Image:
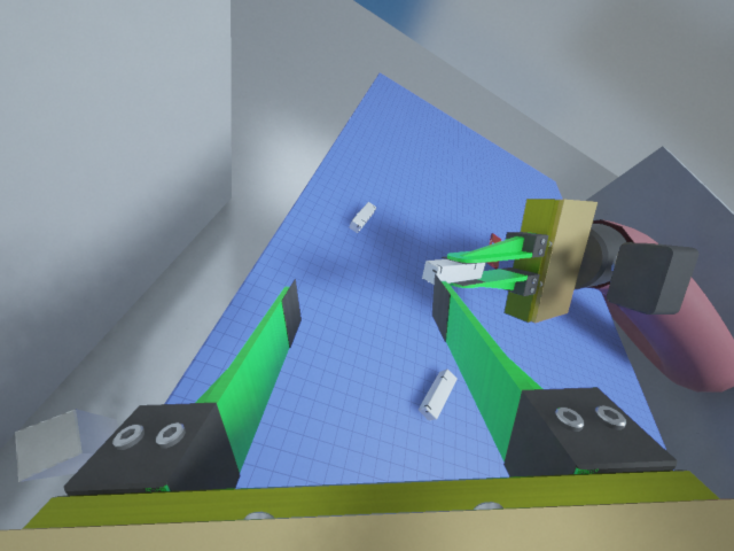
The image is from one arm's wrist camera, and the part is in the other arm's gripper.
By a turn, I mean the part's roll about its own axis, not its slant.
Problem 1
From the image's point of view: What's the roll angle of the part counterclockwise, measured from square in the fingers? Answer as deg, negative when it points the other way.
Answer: -8
